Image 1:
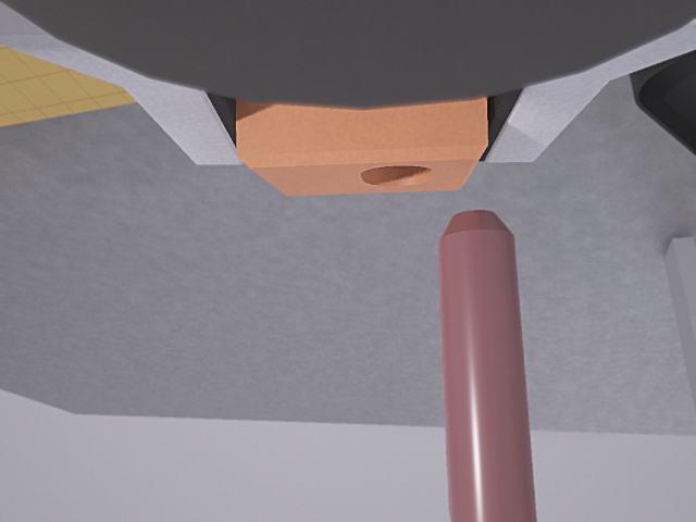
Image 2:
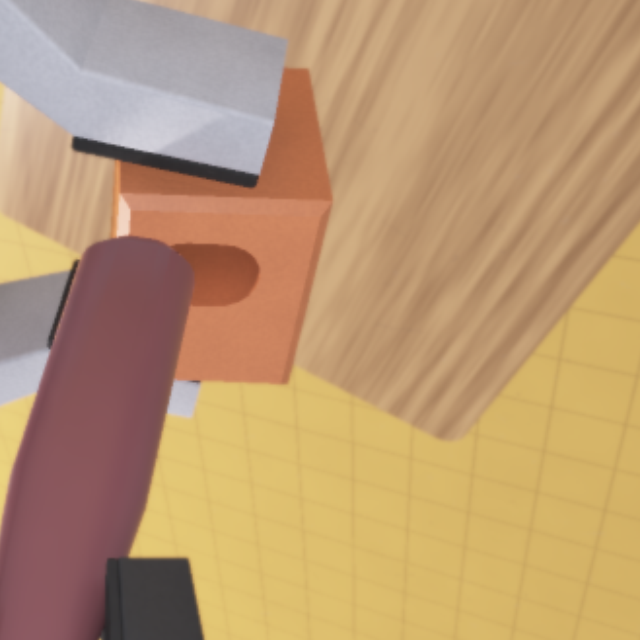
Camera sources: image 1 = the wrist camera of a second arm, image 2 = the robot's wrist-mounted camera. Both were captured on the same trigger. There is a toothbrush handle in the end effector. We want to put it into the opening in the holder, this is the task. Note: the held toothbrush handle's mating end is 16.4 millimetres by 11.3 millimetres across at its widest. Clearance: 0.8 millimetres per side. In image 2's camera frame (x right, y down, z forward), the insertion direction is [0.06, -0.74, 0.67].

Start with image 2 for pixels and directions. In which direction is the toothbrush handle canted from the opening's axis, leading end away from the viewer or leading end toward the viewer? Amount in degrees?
2 degrees away

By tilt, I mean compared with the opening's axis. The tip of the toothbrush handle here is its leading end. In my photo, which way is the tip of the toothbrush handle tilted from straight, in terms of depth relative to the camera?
Away from the camera

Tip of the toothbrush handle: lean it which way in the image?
Left

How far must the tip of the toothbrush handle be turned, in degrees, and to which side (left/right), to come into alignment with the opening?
10 degrees, left

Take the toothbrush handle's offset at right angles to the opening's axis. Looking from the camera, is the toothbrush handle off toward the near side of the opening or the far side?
Near side

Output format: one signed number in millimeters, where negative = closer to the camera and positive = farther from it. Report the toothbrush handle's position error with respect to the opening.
-13

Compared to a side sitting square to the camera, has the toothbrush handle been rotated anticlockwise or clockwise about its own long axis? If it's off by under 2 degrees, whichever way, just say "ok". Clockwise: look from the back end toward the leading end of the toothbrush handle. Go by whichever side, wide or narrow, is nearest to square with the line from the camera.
anticlockwise
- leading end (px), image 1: [472, 219]
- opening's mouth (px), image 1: [397, 176]
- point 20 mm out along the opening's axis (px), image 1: [399, 287]
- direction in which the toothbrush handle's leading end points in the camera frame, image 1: [-0.01, -0.97, 0.22]
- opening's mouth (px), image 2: [201, 275]
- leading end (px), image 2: [141, 255]
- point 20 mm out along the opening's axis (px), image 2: [207, 371]
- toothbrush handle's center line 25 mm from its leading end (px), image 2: [107, 382]
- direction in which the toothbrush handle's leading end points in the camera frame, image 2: [0.24, -0.71, 0.66]
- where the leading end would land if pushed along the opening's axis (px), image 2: [141, 213]
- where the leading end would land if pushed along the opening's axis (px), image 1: [470, 161]

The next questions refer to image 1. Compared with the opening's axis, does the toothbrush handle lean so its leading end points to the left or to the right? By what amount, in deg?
1 degree left

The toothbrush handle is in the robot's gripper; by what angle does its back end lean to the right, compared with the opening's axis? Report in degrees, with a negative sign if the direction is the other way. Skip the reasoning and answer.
+1
